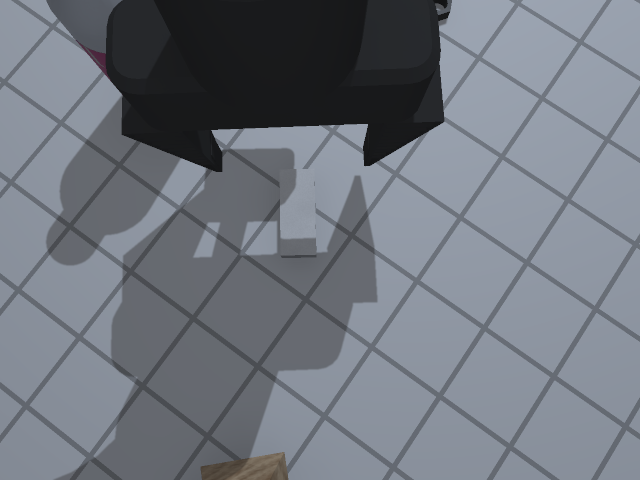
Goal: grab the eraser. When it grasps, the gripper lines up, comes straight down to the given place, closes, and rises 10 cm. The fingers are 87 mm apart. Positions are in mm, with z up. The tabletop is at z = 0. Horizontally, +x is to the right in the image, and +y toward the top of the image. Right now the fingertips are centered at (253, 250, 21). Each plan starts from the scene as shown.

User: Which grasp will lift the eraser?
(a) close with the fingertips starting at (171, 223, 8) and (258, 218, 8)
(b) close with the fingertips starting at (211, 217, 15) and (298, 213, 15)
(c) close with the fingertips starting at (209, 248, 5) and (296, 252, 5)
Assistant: (c)
